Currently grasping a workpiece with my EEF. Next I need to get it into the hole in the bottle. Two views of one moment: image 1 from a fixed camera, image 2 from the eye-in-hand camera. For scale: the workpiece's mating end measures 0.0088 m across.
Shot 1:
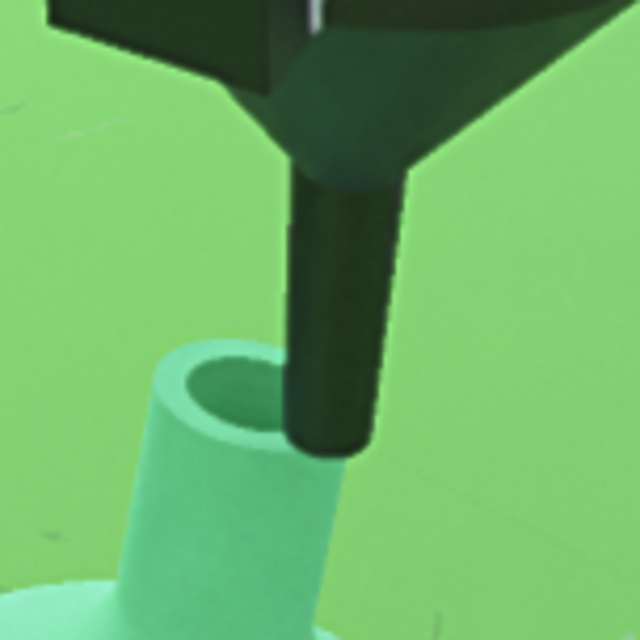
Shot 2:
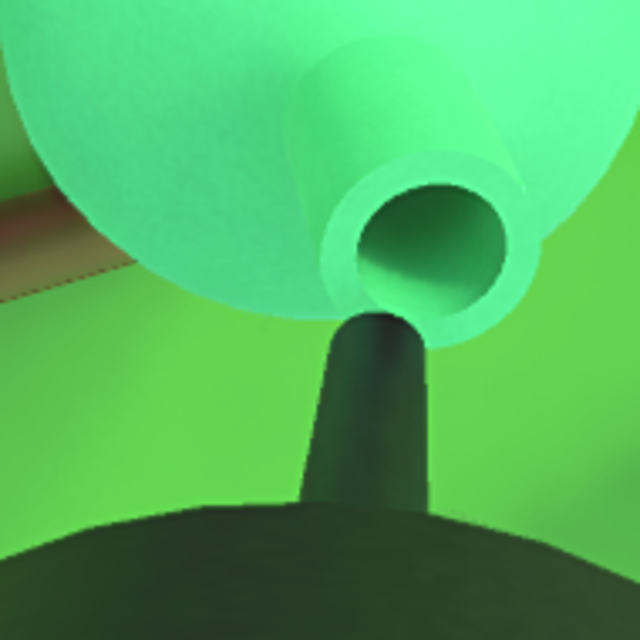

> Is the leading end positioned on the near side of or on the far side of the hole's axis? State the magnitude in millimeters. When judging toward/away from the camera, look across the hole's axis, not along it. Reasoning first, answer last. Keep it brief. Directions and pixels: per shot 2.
Shot 2: leading end at [377, 354], hole at [432, 253]
Shot 1: leading end at [327, 428], hole at [254, 394]
Let g be the gap along the axis, d the offset away from shot 2's camera, and s the offset to the right in shot 2
s ≈ -6.1 mm
In shot 2 it looks 5.3 mm out along the axis: 0.51 g + 0.86 d + 0.04 s = 5.3
In shot 1 it looks -1.4 mm out along the axis: 0.86 g + 0.04 d + 0.51 s = -1.4
Solving: g = 1.7 mm, d = 5.4 mm
So: 5.4 mm to the far side
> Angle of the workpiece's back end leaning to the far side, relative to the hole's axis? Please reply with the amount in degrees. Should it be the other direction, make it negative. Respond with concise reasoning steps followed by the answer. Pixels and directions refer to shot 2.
Leading end at [377, 354]
30 mm back along its center line: [354, 603]
If it were straight, that would be at [461, 616]
The difference has a component of 41.0 px to the near side
At about 12.88 px/mm, that's 41.0 / 12.88 = 3.2 mm
Its back end leans asin(3.2 / 30) = 6° that way, so its leading end points to the far side
So: -6
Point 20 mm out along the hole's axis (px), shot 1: [297, 172]
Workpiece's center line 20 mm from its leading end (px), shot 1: [343, 229]
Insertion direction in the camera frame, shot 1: [-0.09, 0.90, 0.42]
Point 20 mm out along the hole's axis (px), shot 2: [492, 406]
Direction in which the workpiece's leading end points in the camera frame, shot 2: [-0.01, -0.55, 0.83]
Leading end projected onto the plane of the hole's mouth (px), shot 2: [373, 342]
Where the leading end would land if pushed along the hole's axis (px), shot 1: [323, 447]
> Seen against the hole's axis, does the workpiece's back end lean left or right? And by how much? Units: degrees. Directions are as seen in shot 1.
5° left
